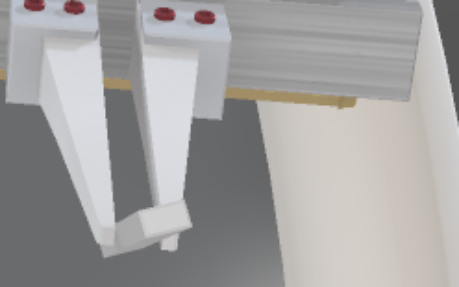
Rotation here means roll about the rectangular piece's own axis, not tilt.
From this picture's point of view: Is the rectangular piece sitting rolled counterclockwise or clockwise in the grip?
counterclockwise
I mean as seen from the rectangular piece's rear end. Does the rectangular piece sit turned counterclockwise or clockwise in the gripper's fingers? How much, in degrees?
18.6° clockwise
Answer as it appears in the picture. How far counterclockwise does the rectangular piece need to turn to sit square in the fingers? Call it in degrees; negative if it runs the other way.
-18.6
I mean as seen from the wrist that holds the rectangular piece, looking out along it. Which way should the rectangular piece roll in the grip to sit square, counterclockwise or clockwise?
counterclockwise
